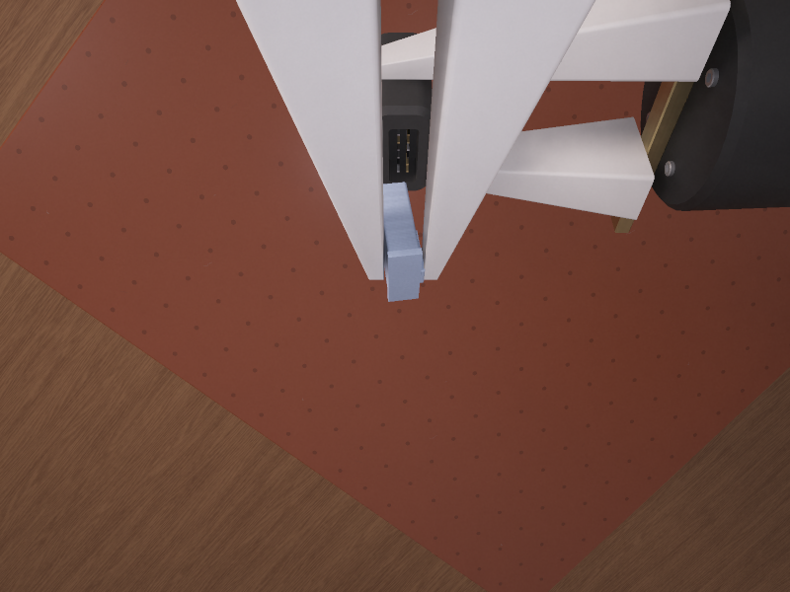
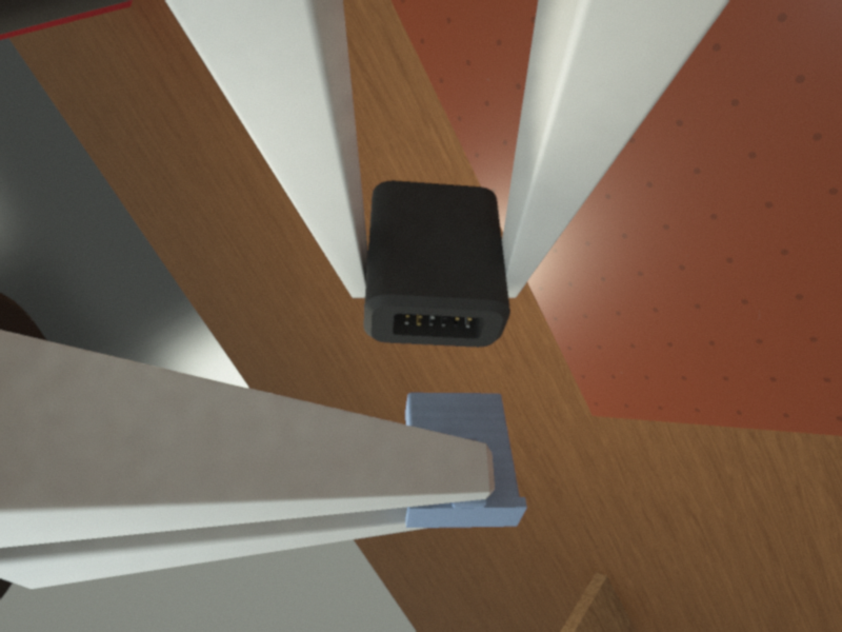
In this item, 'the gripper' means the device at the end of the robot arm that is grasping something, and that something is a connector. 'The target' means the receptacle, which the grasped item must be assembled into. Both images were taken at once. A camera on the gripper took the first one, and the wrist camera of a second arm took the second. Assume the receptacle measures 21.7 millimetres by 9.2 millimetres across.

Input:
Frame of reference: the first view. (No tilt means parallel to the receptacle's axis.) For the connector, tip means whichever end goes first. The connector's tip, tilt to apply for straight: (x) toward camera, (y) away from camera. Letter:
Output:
y

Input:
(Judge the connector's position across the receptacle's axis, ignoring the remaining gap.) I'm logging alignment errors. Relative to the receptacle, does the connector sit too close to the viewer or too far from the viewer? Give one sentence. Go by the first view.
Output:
It sits too far from the viewer.

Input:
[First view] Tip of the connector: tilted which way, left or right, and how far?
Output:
8° to the left

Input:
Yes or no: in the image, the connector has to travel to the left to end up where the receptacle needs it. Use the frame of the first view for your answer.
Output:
No

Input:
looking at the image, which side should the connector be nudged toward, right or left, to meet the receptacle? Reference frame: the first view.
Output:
right
